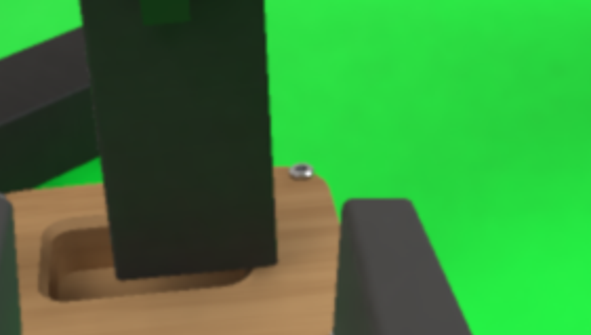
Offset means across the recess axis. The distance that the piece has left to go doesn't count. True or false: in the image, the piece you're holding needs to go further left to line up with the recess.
True
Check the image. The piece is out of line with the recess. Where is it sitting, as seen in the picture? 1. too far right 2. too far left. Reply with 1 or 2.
1
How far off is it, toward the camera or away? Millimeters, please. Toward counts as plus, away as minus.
+3 mm
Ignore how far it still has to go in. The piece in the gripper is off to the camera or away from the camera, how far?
To the camera, 3 mm.
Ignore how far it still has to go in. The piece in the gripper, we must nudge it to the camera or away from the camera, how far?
Away from the camera, 3 mm.
